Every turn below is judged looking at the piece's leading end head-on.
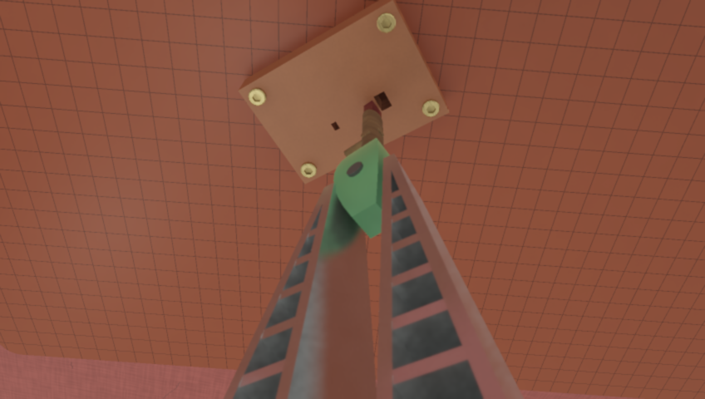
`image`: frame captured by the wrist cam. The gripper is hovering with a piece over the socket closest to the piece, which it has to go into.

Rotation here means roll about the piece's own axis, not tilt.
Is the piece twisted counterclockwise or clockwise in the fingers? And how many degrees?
6° clockwise
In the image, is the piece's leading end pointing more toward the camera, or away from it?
Away
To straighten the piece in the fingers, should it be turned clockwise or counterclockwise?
Counterclockwise
